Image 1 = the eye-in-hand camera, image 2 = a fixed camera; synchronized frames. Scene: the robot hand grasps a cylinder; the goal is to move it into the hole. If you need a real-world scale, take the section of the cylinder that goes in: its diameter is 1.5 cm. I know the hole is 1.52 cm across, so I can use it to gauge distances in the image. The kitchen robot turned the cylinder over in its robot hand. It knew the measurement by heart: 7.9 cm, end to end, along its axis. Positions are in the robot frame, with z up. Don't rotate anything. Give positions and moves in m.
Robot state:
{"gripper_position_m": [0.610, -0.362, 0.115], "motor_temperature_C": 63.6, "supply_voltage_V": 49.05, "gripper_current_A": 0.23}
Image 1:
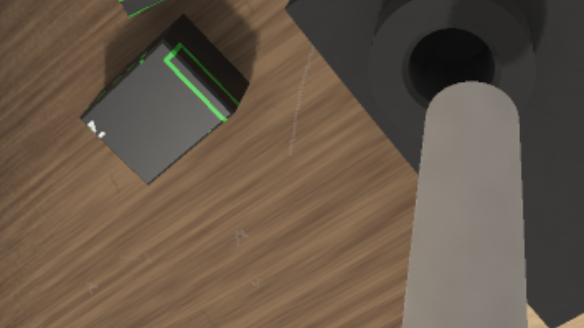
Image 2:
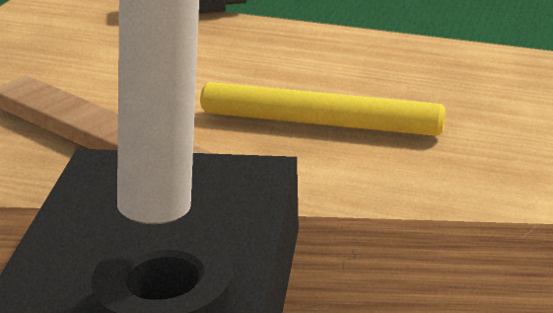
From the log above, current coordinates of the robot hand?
[0.610, -0.362, 0.115]

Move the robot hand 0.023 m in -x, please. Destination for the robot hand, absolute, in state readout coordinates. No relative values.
[0.587, -0.362, 0.115]
